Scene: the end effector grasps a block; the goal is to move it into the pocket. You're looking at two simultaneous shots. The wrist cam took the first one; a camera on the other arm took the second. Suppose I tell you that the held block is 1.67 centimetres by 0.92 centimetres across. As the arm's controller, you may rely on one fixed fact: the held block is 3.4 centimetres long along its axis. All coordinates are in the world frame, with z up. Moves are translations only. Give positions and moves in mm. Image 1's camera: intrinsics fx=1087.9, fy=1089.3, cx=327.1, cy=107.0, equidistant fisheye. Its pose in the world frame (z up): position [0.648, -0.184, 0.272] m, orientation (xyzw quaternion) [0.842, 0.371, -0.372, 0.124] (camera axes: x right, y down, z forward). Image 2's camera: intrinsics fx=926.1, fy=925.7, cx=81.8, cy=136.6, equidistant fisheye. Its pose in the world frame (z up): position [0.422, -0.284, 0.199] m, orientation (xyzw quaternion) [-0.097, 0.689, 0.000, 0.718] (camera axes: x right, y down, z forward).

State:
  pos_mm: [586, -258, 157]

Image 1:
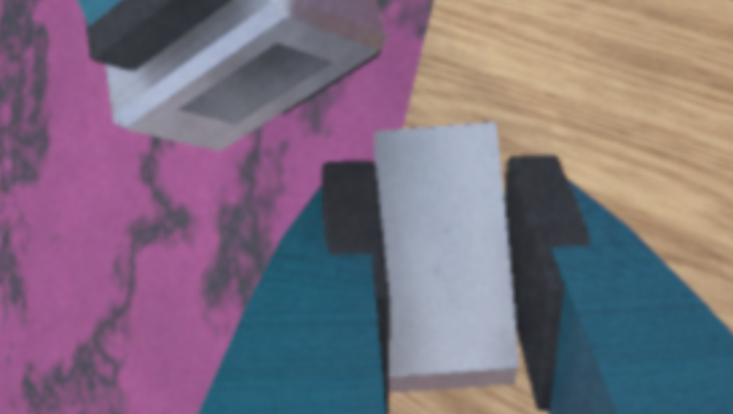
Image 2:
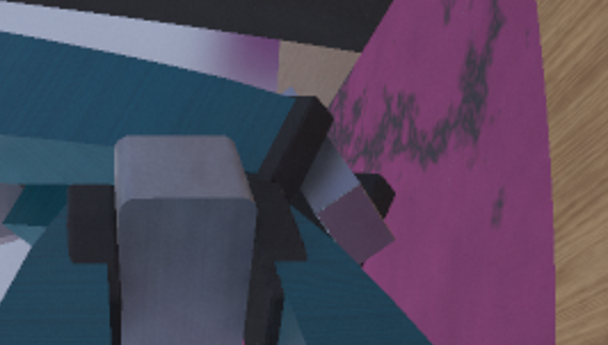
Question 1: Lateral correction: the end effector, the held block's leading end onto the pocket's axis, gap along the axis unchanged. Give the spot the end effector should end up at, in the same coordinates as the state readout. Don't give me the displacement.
[584, -256, 190]
